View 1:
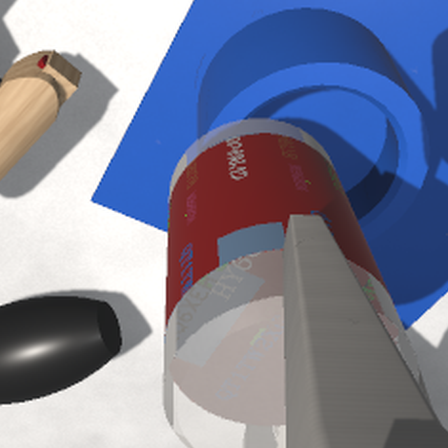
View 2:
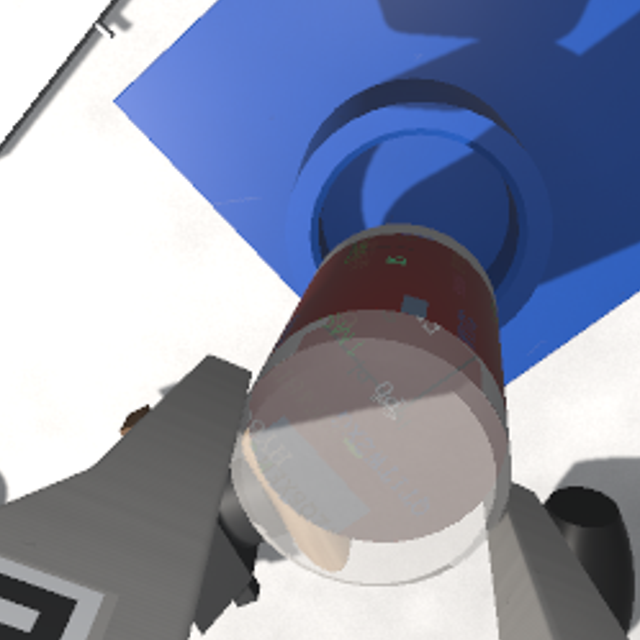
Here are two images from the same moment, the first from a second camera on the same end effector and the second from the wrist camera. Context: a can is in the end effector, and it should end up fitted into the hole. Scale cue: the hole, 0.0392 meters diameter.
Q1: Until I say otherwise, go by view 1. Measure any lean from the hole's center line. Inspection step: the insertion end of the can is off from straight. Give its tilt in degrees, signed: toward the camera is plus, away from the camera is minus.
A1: -6°
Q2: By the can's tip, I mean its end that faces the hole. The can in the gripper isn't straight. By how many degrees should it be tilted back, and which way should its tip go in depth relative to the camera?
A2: 6°, tip toward the camera
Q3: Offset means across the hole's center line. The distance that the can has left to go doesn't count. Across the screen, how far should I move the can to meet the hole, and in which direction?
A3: 14 mm to the right
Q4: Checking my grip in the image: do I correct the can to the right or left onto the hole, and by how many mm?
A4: Right, 14 mm
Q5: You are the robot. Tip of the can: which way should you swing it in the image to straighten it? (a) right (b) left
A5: a
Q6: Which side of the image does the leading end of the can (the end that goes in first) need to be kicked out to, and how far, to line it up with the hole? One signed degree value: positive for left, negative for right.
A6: -2°
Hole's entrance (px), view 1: (312, 172)
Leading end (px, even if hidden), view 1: (252, 194)
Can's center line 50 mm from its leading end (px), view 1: (280, 344)
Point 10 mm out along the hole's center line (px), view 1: (318, 198)
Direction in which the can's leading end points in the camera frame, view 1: [-0.04, -0.58, 0.81]
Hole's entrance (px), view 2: (418, 237)
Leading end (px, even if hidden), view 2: (401, 313)
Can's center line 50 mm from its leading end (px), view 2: (376, 430)
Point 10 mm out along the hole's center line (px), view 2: (421, 254)
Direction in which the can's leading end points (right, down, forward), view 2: [0.10, -0.36, 0.93]
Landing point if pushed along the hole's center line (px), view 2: (400, 302)
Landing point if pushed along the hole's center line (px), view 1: (250, 180)
